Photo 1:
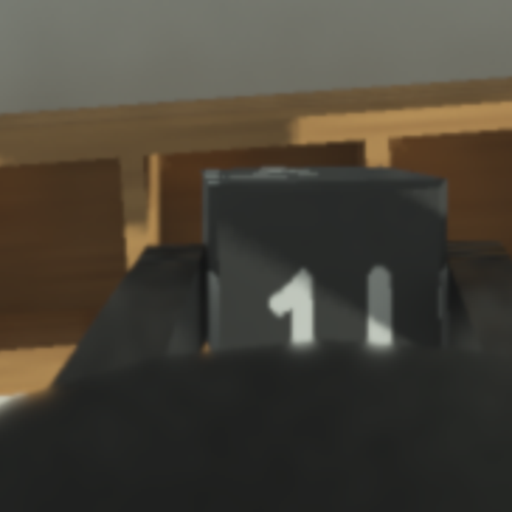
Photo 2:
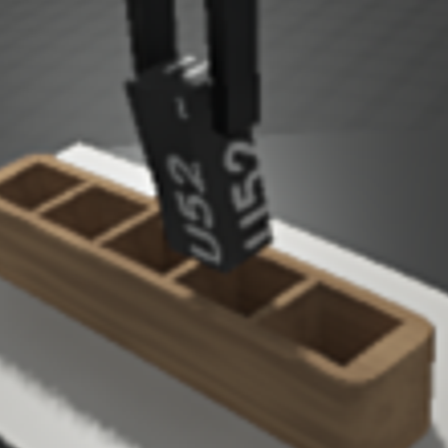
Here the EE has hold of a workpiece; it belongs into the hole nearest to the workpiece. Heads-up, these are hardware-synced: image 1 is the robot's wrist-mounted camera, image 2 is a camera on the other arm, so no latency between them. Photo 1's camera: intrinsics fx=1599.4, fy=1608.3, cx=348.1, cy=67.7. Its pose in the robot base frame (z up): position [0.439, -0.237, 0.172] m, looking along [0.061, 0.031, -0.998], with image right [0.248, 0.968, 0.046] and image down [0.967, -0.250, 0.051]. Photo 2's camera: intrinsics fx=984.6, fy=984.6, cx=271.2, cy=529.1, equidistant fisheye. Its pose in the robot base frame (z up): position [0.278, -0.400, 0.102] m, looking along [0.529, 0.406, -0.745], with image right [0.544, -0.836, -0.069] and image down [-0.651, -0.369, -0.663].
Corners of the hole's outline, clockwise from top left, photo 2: (170, 280), (233, 242), (310, 276), (246, 318)
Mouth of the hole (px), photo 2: (239, 278)
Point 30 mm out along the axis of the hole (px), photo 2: (230, 191)
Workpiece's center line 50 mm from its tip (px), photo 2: (185, 97)
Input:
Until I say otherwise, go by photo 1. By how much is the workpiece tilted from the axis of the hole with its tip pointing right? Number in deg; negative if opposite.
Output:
-3.3
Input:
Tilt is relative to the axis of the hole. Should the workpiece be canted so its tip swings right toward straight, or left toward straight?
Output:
Right
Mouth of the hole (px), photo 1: (260, 239)
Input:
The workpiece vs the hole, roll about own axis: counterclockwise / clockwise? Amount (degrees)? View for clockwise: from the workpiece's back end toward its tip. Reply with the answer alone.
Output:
Clockwise, 3.4°
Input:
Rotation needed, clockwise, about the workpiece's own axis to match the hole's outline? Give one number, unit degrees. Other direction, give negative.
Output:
-3.4
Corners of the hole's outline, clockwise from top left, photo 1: (142, 155), (365, 139), (377, 321), (156, 339)
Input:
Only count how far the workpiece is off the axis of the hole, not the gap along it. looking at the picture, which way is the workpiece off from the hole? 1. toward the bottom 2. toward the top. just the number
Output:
2
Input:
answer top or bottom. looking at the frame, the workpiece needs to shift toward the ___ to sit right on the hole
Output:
bottom
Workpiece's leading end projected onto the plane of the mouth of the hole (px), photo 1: (292, 227)
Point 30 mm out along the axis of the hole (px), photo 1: (258, 276)
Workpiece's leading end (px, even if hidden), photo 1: (293, 238)
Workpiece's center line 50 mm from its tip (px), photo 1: (324, 269)
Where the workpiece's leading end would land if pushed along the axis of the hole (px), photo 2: (225, 275)
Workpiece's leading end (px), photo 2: (222, 247)
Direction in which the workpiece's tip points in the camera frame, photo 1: [-0.10, 0.04, 0.99]
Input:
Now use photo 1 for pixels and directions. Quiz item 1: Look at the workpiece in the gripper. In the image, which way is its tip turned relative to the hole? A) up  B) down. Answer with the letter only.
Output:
B
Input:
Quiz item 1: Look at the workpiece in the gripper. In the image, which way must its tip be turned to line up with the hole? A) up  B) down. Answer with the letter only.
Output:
A
